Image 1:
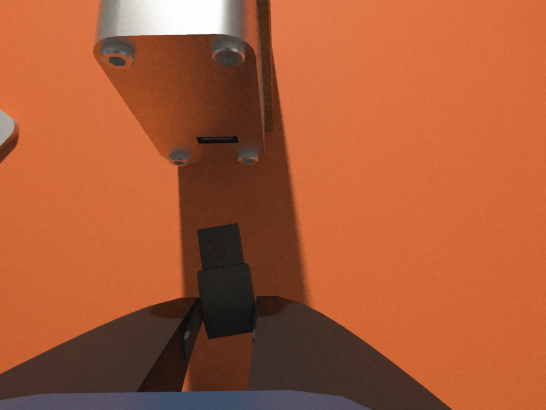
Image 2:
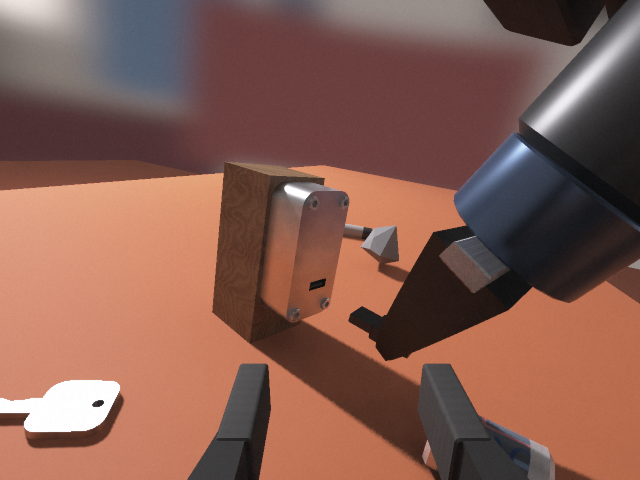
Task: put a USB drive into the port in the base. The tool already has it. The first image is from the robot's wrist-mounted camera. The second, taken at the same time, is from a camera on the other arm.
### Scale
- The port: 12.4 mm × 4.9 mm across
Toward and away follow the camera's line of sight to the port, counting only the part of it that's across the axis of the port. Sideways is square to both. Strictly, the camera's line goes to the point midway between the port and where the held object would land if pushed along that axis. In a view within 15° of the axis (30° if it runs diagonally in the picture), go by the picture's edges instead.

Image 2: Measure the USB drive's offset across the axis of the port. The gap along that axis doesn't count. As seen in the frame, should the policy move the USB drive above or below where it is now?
Above
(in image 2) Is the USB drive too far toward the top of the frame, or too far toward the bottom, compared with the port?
Too far toward the bottom
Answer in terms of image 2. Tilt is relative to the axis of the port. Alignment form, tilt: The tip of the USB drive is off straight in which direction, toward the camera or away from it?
The tip is off straight by 10° toward the camera.
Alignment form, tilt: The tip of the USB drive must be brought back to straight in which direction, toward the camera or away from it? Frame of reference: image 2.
The tip must be brought back 10° away from the camera.
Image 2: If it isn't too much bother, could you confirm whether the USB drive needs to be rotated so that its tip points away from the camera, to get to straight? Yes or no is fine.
Yes
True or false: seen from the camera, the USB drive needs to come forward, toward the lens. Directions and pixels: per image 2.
True
